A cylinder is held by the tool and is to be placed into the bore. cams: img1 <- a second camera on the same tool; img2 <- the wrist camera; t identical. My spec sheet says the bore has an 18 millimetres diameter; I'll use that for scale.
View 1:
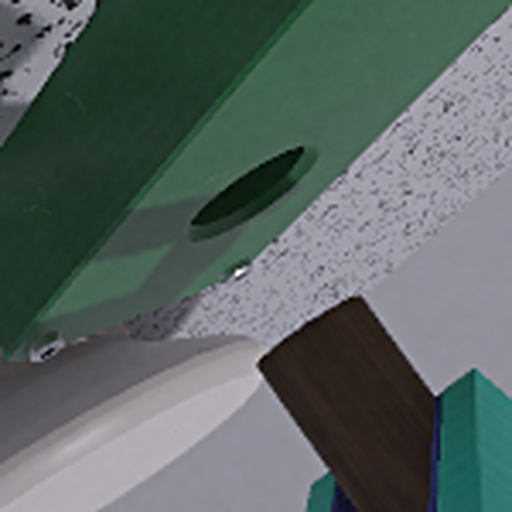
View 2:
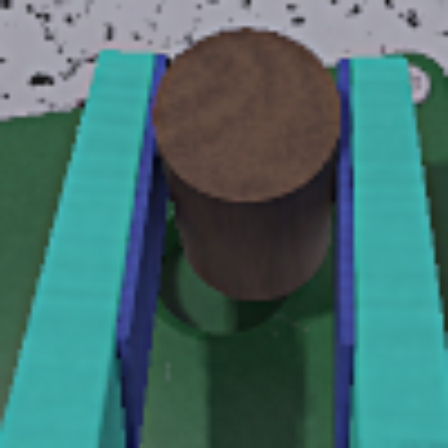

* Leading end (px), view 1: [309, 331]
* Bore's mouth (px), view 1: [253, 194]
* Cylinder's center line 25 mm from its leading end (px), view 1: [423, 490]
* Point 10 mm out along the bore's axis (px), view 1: [296, 256]
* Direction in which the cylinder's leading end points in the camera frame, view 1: [-0.59, -0.77, 0.26]
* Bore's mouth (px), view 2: [222, 261]
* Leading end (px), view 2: [255, 230]
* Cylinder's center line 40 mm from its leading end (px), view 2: [246, 114]
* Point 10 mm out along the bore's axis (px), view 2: [219, 241]
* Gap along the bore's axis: 18.7 mm
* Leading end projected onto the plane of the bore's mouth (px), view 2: [258, 268]
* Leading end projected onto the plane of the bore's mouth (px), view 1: [228, 214]

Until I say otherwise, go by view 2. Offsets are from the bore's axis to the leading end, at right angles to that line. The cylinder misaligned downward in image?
Yes

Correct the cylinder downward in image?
No

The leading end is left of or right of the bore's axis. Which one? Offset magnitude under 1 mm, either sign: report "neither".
Right

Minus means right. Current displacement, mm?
-4.3 mm
